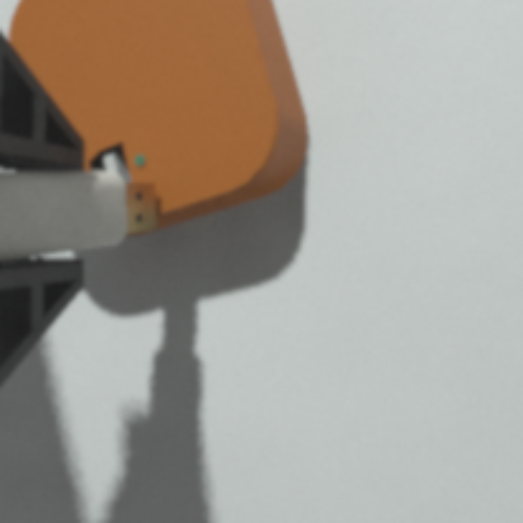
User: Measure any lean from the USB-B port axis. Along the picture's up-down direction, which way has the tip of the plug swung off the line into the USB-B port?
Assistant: Upward
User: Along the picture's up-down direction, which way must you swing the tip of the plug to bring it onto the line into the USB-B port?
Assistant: Downward
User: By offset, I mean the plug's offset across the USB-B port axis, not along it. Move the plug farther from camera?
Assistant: Yes
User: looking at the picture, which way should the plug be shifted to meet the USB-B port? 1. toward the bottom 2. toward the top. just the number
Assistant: 2
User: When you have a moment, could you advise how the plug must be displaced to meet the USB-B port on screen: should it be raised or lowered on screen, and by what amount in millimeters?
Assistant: Raised, 5.7 mm
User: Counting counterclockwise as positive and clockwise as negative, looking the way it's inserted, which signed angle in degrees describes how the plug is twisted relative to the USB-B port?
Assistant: -16°
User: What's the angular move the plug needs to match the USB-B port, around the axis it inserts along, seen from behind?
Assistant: 16 degrees counterclockwise
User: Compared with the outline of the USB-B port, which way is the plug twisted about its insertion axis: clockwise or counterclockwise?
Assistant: It's twisted clockwise.
